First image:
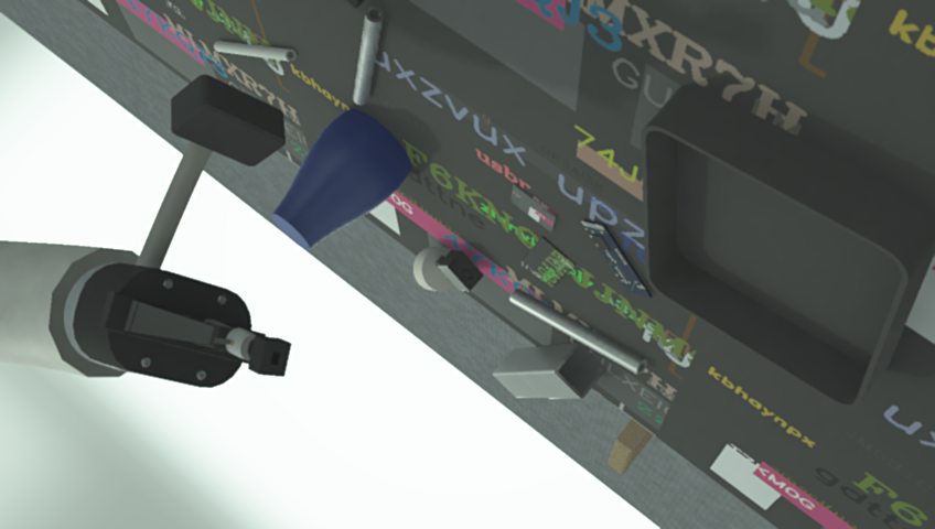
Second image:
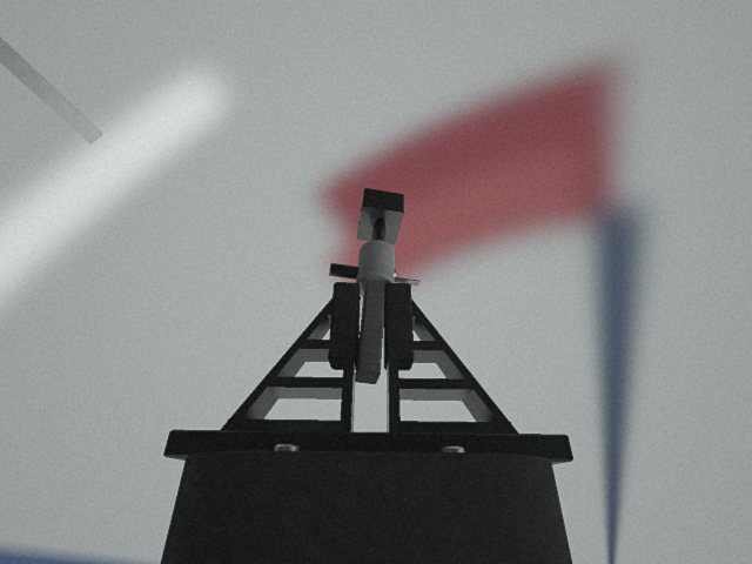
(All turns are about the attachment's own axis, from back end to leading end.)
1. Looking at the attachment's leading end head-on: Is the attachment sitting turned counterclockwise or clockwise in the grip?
Counterclockwise
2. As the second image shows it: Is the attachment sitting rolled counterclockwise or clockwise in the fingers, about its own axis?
Clockwise
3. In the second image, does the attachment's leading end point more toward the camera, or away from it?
Away
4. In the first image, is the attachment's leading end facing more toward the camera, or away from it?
Toward
